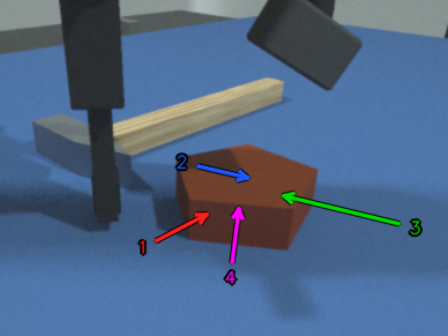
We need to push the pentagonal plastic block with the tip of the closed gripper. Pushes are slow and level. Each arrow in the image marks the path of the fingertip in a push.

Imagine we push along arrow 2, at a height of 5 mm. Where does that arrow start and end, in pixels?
From (198, 166) to (247, 177)

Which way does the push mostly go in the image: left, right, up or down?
right

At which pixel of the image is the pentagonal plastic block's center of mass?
(242, 192)

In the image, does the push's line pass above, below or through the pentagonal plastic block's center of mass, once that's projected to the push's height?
Above it

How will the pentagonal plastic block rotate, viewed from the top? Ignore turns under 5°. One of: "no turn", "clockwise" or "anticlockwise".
clockwise
